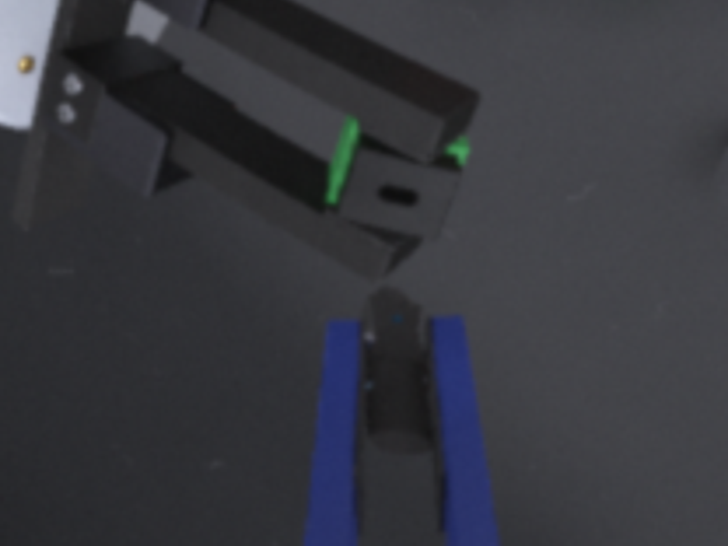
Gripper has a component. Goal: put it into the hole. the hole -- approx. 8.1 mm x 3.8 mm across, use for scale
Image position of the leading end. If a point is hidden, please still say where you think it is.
(390, 290)
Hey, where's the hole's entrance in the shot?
(398, 196)
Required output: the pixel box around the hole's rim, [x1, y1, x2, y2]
[377, 186, 418, 206]
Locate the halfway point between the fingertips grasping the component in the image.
(396, 344)
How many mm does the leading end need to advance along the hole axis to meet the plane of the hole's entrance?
21 mm
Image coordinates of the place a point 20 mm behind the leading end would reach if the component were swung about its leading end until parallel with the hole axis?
(391, 358)
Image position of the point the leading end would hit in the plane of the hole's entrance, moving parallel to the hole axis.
(388, 230)
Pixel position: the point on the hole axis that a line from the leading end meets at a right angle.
(400, 254)
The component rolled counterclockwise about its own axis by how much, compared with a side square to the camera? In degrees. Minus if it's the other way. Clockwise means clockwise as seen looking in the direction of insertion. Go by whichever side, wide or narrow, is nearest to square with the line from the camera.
-20
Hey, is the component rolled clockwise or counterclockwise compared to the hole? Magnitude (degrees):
0 degrees
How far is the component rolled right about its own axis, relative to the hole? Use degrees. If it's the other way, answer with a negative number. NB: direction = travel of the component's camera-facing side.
0
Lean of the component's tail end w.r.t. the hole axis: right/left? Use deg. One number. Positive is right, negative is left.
1
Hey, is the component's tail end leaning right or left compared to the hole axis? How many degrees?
1 degree right
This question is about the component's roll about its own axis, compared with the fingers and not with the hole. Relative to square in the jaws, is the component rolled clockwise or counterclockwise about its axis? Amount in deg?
18 degrees clockwise
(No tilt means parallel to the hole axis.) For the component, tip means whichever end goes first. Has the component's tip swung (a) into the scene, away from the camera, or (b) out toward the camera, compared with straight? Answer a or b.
a
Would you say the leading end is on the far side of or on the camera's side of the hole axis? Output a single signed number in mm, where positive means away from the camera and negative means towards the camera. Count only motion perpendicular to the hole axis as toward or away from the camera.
8
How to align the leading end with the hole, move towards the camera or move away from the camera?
towards
